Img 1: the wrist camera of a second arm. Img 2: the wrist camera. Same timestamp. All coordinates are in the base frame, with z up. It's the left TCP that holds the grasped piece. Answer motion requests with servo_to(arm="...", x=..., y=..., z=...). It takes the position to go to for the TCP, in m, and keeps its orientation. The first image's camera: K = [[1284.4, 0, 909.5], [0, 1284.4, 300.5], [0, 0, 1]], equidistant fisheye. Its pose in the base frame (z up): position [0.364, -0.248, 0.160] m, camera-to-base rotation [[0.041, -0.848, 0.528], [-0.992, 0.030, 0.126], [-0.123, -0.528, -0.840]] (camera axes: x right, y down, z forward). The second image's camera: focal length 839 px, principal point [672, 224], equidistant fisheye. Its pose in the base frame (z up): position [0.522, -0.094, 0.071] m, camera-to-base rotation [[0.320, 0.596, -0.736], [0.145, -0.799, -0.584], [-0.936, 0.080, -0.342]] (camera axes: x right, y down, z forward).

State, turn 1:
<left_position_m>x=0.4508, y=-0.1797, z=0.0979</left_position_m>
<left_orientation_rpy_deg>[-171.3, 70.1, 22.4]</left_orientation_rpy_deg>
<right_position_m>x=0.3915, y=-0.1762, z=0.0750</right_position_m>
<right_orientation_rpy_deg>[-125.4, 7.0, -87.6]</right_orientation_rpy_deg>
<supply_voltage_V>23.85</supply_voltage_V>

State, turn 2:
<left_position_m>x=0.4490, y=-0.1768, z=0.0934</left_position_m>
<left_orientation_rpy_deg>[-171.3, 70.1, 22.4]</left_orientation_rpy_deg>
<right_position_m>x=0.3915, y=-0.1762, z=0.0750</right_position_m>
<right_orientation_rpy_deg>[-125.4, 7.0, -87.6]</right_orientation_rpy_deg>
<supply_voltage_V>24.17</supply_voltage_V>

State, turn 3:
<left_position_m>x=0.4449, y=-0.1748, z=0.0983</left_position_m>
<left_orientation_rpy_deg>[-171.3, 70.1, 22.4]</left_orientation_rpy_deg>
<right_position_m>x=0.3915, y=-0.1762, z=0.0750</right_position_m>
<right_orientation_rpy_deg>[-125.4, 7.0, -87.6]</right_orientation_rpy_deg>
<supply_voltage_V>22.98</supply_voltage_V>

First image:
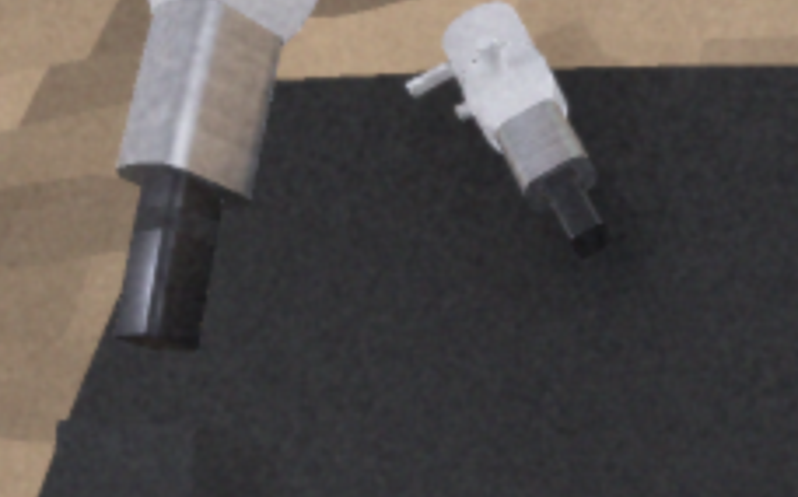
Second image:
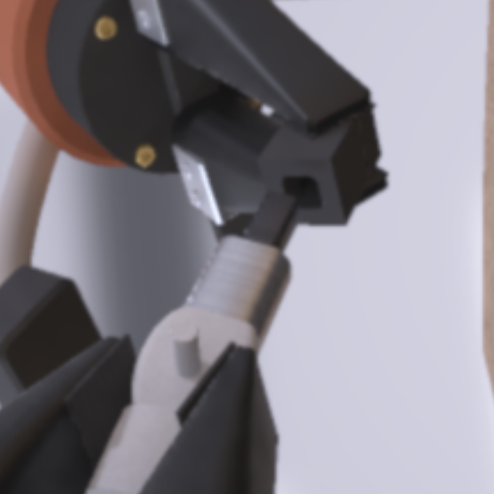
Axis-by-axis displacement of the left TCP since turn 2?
x=-0.0041, y=0.0020, z=0.0049
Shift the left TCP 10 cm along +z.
servo_to(arm="left", x=0.4449, y=-0.1748, z=0.1983)
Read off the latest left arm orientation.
[-171.3, 70.1, 22.4]
